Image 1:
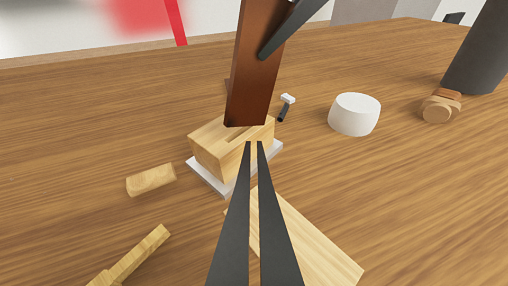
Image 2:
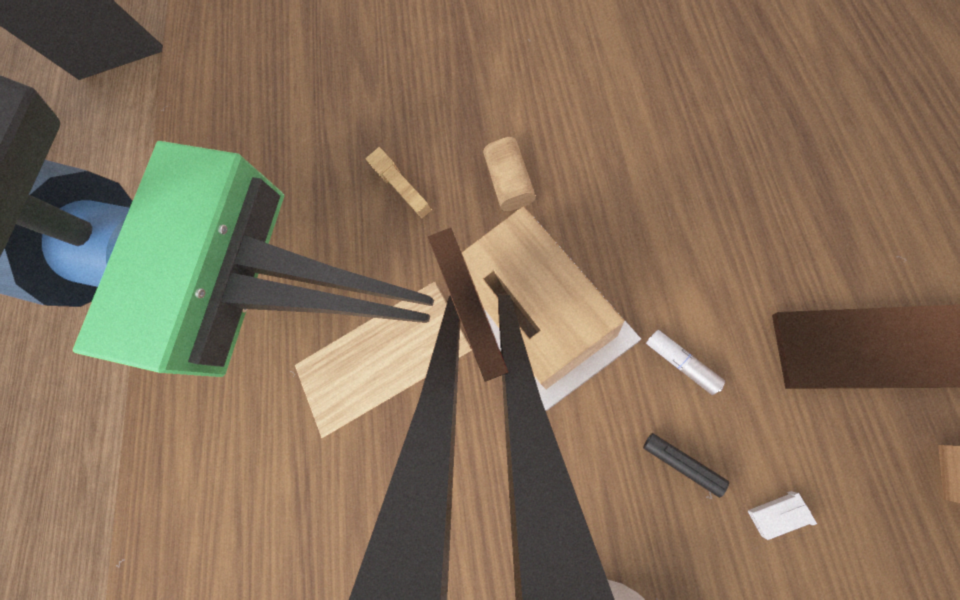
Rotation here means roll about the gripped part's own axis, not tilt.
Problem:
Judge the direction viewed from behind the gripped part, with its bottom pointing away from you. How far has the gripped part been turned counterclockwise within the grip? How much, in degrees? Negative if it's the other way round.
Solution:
21

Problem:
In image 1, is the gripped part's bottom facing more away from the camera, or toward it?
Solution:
away
